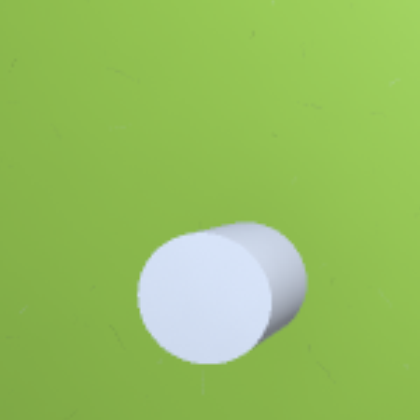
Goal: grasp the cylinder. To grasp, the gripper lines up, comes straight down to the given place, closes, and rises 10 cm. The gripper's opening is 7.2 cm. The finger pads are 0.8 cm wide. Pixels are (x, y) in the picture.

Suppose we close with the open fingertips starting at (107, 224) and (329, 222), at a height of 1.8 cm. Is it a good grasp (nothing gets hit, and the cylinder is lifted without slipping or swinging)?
No
